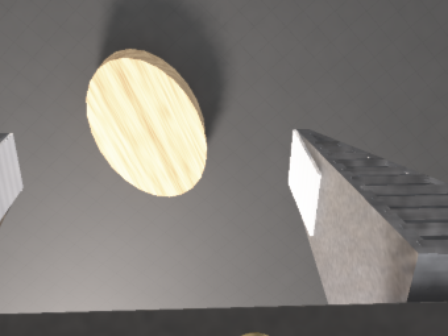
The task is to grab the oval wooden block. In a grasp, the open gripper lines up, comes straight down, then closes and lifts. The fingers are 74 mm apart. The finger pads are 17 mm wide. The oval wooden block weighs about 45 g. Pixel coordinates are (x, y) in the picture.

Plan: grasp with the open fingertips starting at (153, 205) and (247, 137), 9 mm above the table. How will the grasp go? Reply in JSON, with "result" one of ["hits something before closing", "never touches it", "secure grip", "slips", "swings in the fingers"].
{"result": "slips"}
